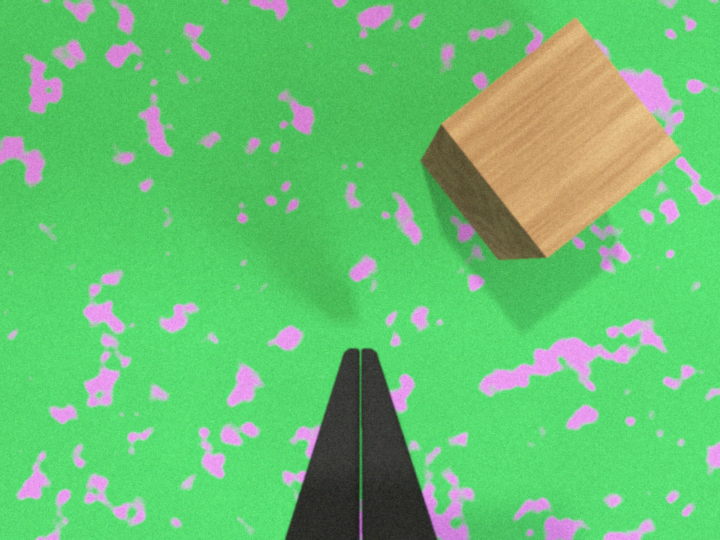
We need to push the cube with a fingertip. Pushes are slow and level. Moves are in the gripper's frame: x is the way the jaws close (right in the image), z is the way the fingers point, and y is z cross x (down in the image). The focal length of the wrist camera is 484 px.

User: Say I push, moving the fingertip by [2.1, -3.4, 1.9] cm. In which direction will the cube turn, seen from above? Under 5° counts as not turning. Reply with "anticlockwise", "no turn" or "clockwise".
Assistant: clockwise

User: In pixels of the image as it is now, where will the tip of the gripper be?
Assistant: [473, 142]

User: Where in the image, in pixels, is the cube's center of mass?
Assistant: [531, 157]

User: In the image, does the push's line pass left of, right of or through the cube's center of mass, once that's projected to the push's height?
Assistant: Left of it
